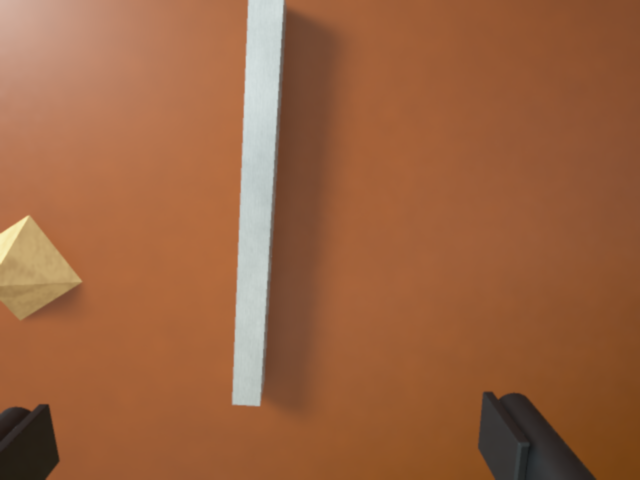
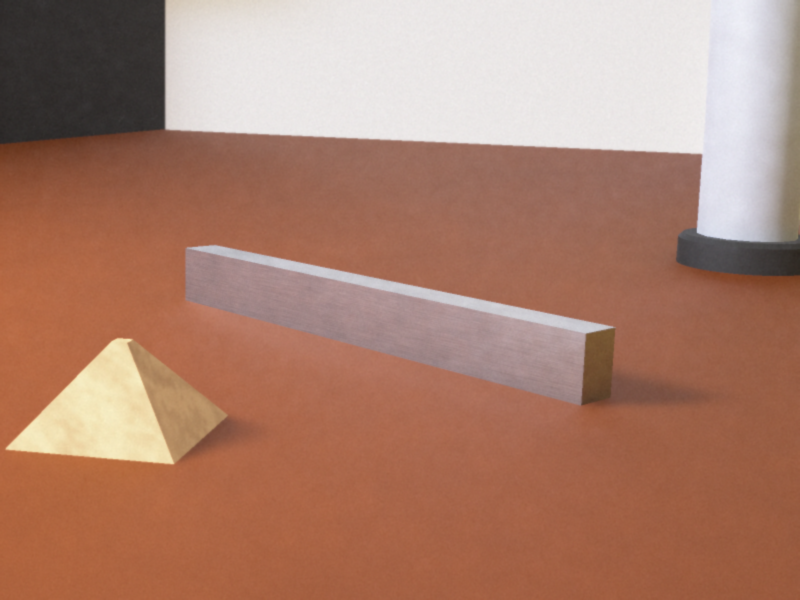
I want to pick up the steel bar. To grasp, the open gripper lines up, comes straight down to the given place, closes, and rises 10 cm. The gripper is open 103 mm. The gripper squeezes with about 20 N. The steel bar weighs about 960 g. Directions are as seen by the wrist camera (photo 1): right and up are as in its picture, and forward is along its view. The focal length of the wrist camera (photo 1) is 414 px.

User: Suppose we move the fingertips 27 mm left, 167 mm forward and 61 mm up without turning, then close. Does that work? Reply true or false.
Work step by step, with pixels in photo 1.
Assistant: Open fingertips: (179, 216) and (339, 213)
Their height above the table: 4 mm
Way in: clear.
The fingers overlap it by 23 mm from their tips.
Width at the pads: 19 mm
Once gripped, the pads press on it about 5° from head-on.
Weight: about 960 g
Center of mass: (257, 217), 0 mm horizontally from the middle of where it's gripped
The pads can hold that.
Answer: true

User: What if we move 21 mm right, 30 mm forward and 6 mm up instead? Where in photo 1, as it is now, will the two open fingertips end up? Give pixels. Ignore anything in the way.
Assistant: (181, 368) and (508, 359)

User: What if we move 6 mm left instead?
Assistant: (28, 432) and (453, 419)

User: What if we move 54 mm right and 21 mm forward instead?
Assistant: (286, 398) and (631, 388)
